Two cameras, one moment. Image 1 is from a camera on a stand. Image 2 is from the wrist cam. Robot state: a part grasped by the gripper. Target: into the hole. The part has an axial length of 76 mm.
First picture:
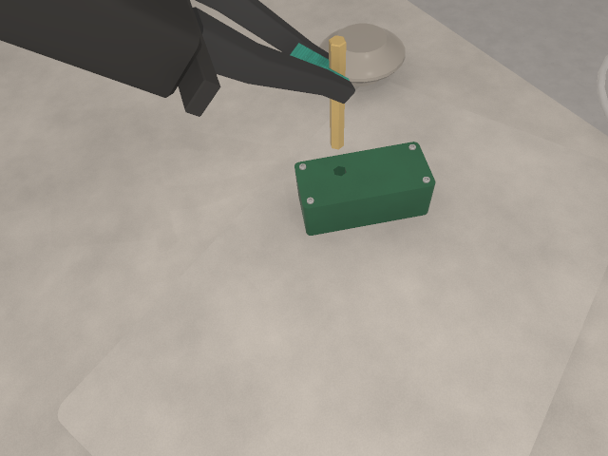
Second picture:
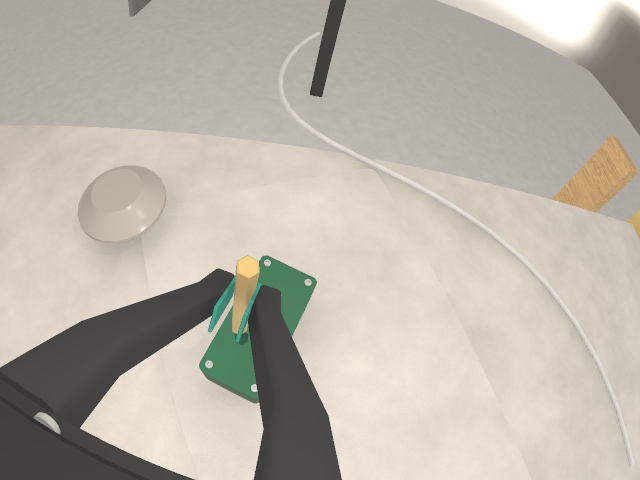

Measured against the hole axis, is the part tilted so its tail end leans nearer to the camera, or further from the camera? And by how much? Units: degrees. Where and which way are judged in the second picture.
2 degrees nearer
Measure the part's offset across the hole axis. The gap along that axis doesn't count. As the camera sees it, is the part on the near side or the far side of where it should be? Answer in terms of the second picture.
the near side
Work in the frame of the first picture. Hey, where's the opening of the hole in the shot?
[339, 171]
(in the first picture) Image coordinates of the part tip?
[336, 145]
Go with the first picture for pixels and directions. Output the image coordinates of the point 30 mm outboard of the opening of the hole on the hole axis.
[339, 138]
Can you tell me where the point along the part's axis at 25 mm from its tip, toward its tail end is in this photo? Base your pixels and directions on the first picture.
[337, 116]
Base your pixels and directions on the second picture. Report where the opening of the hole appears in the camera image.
[241, 337]
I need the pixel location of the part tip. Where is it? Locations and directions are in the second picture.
[239, 327]
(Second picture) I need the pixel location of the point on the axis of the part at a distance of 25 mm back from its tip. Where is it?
[241, 313]
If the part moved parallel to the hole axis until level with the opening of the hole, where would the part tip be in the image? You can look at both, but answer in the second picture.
[240, 340]
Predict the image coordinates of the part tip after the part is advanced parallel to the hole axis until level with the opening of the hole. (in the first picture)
[337, 171]
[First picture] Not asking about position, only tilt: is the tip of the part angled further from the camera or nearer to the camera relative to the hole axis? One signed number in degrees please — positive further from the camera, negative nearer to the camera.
3
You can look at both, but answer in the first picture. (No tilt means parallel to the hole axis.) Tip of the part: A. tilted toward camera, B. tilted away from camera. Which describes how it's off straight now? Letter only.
B
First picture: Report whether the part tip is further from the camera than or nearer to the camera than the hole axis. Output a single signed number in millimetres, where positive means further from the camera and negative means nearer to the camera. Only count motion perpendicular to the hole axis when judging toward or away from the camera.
-0.3
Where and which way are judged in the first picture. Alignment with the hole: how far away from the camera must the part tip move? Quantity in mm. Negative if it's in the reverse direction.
0.3
